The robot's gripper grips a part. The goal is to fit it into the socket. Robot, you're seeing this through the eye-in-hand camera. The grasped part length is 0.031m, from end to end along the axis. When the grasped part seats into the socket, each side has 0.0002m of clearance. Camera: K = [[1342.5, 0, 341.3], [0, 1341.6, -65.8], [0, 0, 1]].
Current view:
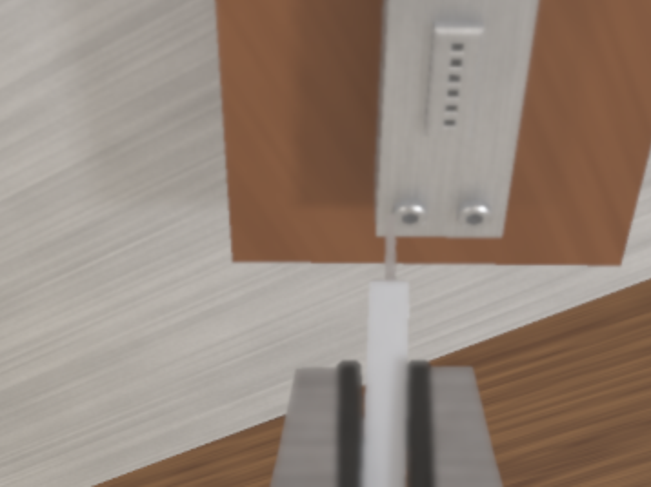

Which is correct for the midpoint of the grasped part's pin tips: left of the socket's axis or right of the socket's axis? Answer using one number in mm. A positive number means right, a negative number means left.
-8
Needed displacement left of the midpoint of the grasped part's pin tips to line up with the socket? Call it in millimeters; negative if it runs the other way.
-8
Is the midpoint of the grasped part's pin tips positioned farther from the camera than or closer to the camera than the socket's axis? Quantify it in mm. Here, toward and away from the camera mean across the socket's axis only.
Closer, 1 mm
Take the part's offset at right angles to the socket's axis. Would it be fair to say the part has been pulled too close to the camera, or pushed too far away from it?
pulled
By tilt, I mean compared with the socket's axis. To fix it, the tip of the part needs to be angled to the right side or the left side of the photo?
It needs to be angled to the left side.
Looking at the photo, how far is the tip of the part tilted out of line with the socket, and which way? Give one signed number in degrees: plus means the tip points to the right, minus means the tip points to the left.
3°
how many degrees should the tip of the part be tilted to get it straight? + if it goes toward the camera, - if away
-9°
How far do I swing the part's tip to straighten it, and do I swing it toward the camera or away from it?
9°, away from the camera
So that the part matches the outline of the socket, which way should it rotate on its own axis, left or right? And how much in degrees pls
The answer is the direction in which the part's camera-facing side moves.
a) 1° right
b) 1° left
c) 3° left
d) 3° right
d
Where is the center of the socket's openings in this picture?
(453, 87)
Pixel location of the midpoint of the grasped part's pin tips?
(391, 247)
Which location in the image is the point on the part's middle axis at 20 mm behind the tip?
(386, 446)
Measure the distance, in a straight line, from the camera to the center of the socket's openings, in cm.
15.5 cm
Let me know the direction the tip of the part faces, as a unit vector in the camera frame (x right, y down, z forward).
[0.05, -0.76, 0.64]
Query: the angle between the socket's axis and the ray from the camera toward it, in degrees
48°
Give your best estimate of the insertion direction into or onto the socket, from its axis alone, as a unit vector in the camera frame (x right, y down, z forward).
[0.00, -0.66, 0.75]
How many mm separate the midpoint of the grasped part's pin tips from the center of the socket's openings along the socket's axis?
23 mm
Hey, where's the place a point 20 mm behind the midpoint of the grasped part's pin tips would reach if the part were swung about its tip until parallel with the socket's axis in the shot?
(397, 432)
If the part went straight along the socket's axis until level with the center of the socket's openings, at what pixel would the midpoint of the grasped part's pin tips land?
(386, 81)
